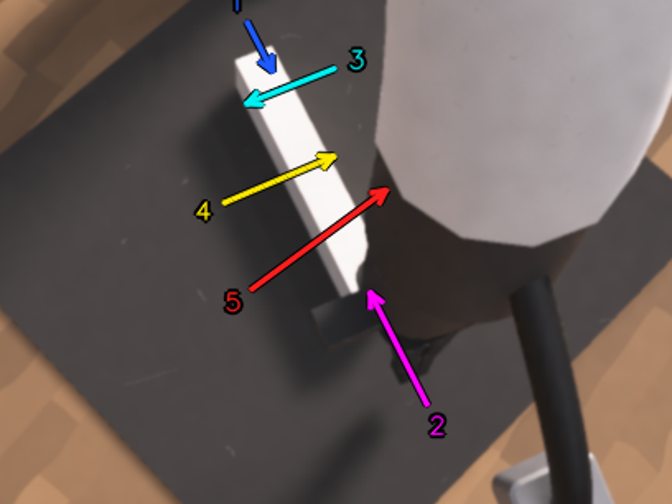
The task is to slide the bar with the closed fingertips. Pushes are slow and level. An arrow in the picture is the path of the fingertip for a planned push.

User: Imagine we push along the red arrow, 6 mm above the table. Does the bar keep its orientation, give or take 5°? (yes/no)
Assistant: no

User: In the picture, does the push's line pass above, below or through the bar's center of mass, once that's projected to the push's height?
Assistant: Below it

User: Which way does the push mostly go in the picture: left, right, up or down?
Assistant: right

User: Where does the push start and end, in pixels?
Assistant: From [251, 289] to [386, 190]
